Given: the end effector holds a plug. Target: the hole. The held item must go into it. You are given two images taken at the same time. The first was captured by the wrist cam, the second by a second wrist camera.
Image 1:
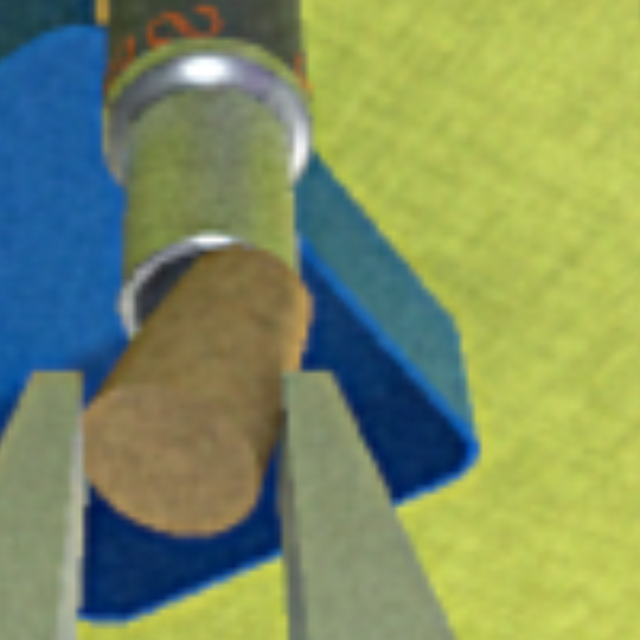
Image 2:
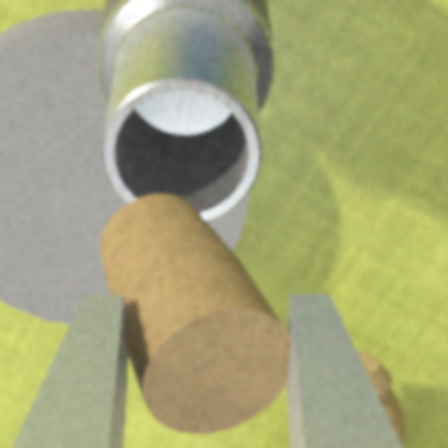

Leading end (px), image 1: (247, 300)
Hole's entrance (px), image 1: (210, 309)
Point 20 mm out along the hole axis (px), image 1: (212, 426)
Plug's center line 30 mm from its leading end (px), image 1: (166, 462)
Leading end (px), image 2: (152, 240)
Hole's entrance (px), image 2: (181, 154)
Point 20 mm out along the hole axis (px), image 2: (179, 218)
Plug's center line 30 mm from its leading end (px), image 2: (219, 373)
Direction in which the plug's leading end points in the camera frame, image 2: [-0.32, -0.59, 0.74]
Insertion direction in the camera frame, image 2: [-0.01, -0.52, 0.86]
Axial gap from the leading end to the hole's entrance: 8.4 mm
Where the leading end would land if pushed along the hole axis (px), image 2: (154, 213)
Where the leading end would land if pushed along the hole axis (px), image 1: (245, 252)
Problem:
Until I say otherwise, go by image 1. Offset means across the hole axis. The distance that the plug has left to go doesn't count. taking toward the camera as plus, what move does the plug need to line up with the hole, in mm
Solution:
-9.2 mm
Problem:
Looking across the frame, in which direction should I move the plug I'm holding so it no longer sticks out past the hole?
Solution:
To the left.
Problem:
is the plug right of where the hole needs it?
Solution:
yes
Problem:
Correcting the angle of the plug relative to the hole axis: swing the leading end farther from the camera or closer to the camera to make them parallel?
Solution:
Closer
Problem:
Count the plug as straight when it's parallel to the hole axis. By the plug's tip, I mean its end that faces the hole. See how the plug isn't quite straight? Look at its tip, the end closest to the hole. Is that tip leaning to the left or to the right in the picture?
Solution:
Right
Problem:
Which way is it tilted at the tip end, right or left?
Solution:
right
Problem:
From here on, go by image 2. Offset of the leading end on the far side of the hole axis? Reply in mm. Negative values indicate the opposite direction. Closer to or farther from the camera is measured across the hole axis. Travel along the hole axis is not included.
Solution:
+9.6
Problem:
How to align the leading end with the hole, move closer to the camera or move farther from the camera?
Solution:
Closer
